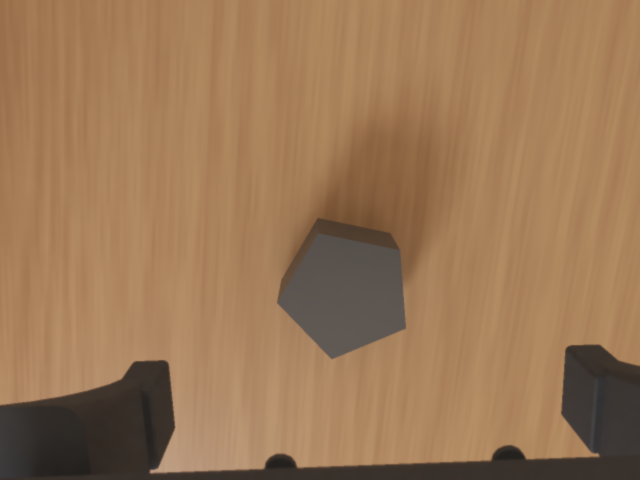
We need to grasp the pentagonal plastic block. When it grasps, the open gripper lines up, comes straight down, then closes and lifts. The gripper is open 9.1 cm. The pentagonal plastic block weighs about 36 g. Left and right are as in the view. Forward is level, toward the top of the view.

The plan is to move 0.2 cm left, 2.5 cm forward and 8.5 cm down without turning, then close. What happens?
It slips out as the fingers close.

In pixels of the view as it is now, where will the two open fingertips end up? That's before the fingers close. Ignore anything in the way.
(217, 219) and (467, 210)

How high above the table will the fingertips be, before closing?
1.4 cm

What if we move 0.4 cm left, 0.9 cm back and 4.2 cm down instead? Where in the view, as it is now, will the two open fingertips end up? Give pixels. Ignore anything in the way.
(193, 354) and (490, 343)

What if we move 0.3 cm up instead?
(169, 401) and (567, 387)

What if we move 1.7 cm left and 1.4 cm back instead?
(105, 450) and (487, 436)

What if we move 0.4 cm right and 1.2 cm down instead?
(201, 372) and (560, 359)
